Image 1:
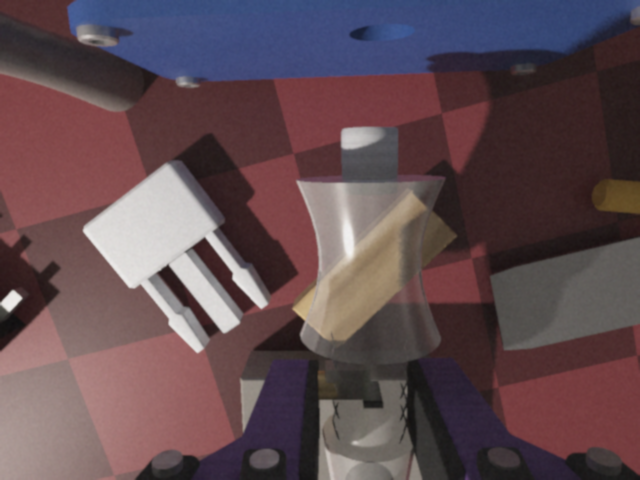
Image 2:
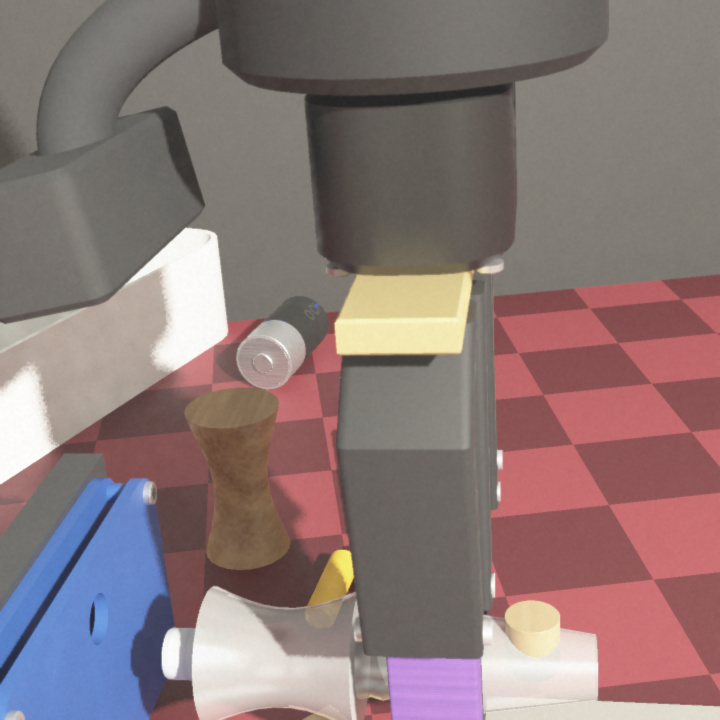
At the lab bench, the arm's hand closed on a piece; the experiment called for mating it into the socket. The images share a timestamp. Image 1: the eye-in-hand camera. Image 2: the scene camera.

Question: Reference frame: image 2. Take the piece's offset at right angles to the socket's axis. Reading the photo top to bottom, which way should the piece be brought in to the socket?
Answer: Toward the top

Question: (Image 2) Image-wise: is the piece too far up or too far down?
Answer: Too far down

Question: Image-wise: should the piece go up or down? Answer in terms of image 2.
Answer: Up

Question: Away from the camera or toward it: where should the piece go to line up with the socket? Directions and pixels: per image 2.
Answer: Toward it
